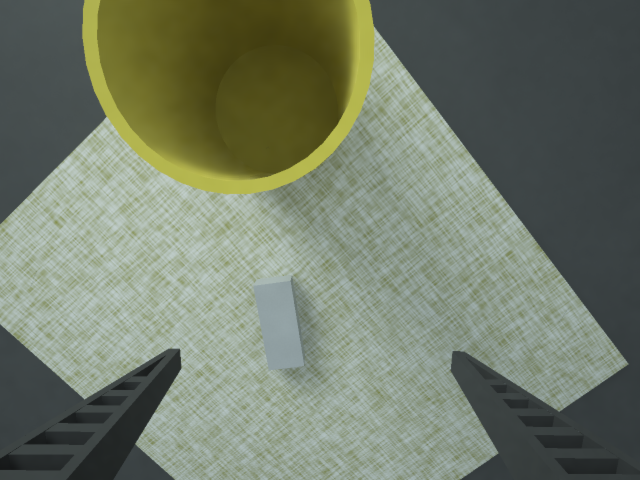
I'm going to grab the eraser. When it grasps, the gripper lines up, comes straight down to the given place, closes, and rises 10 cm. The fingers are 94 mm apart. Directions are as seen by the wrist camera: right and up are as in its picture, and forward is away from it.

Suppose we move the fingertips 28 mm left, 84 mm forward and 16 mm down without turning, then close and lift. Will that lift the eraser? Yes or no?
Yes
